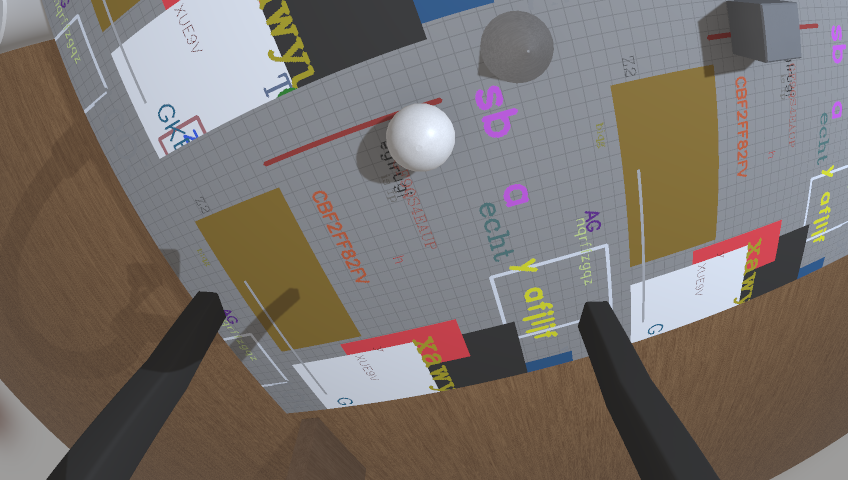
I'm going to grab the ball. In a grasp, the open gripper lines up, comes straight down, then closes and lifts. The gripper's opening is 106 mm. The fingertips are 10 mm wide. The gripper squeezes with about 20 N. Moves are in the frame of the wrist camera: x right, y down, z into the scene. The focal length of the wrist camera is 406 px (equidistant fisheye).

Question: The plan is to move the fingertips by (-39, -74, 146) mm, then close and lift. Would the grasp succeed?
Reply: No

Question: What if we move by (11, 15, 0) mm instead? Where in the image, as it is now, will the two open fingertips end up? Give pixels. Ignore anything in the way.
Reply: (256, 356) and (610, 362)

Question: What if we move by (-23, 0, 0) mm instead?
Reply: (164, 301) and (505, 318)

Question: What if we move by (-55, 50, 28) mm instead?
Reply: (155, 402) and (396, 436)

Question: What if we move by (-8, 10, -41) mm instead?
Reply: (117, 371) and (616, 403)
